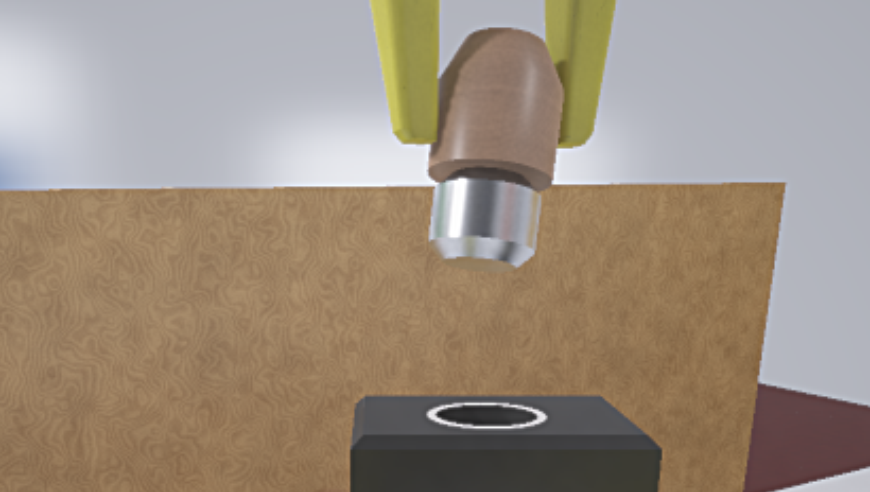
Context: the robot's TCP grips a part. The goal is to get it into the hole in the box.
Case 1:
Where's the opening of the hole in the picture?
(486, 415)

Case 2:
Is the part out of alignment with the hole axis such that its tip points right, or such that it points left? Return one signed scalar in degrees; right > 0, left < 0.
-5

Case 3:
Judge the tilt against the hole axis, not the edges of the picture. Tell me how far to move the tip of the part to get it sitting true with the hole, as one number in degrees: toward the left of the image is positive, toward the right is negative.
-5°

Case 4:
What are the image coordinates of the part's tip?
(479, 264)

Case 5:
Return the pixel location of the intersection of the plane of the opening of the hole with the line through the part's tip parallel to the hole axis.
(474, 416)

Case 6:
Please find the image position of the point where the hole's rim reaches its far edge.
(486, 404)

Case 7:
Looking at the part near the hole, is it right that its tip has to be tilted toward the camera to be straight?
No

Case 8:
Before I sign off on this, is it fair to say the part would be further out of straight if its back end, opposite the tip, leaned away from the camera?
Yes

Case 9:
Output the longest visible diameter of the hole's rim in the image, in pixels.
103 px

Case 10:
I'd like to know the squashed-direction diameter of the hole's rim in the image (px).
22 px

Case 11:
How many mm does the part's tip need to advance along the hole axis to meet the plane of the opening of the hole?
26 mm

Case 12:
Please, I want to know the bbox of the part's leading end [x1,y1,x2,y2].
[442, 256, 516, 272]

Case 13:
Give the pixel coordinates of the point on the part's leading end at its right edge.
(516, 268)

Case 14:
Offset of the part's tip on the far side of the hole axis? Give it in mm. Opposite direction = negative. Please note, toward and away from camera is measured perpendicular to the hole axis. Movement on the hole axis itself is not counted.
-1
